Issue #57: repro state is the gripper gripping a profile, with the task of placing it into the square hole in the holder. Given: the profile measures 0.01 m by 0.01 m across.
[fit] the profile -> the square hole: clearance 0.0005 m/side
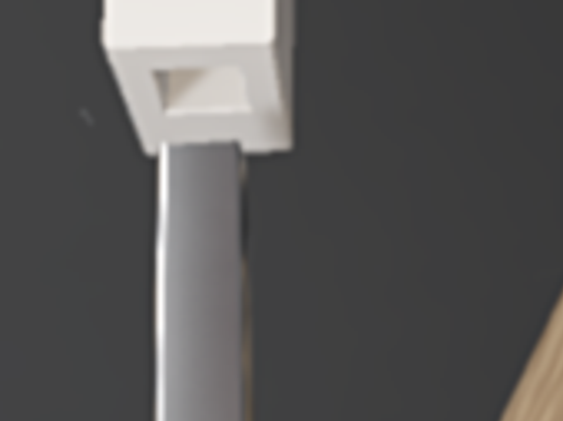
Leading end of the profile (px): [204, 163]
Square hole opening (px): [202, 91]
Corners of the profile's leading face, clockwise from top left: [158, 145], [240, 139], [248, 181], [171, 186]
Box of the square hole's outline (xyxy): [153, 68, 248, 112]
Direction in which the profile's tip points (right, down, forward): [-0.03, -0.89, 0.45]
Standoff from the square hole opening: 11.8 mm
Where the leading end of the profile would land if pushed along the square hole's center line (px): [207, 81]

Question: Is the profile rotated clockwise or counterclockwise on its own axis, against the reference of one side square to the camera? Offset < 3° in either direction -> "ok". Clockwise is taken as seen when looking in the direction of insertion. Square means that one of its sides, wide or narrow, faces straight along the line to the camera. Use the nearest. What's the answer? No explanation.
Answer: Counterclockwise

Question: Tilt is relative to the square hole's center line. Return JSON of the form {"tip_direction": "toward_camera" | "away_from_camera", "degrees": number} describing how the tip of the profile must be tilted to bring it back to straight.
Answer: {"tip_direction": "toward_camera", "degrees": 5}

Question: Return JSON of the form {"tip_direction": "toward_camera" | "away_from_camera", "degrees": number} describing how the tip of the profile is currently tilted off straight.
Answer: {"tip_direction": "away_from_camera", "degrees": 5}

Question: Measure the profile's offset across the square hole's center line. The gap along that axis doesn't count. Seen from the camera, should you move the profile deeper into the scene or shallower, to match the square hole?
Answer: Deeper

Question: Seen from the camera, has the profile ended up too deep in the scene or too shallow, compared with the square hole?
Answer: Too shallow

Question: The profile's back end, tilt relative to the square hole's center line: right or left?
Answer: Right
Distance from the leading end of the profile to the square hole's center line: 2.6 mm
